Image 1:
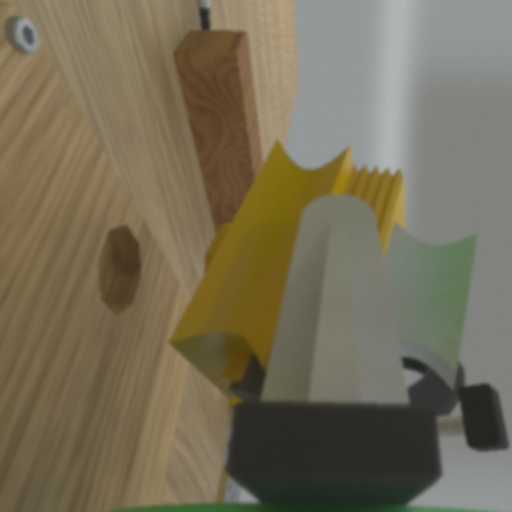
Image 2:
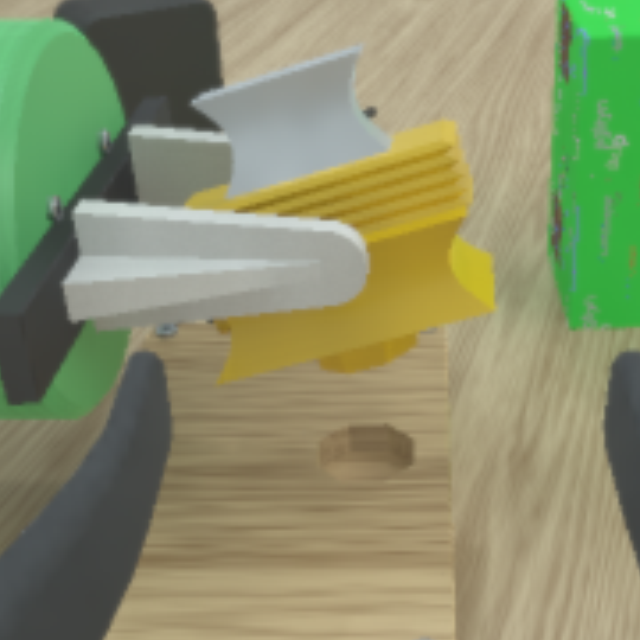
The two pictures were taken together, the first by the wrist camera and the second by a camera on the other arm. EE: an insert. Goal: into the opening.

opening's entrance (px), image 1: [121, 269]
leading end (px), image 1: [227, 263]
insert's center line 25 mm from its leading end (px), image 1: [320, 280]
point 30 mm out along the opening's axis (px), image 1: [242, 271]
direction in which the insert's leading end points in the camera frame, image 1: [-0.95, -0.15, 0.28]
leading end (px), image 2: [371, 350]
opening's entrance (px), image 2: [365, 452]
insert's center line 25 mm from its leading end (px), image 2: [333, 238]
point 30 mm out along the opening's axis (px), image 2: [358, 332]
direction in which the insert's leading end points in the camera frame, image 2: [0.30, 0.89, 0.35]
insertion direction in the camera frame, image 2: [0.04, 0.86, 0.52]
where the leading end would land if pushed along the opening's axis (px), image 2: [377, 452]
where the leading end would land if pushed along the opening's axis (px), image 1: [124, 261]
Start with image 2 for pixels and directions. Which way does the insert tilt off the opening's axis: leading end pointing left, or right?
right
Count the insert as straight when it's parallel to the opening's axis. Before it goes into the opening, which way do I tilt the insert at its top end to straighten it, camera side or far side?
Camera side
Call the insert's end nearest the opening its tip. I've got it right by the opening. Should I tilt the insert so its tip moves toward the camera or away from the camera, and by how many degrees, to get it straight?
Tip away from the camera, 10°
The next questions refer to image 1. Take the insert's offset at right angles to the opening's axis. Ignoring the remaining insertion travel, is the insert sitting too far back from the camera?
Yes.
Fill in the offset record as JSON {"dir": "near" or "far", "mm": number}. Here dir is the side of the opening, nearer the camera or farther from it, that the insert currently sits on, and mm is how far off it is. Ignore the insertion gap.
{"dir": "far", "mm": 1.4}
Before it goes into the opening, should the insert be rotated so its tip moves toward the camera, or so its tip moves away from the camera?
It should be rotated so its tip moves toward the camera.
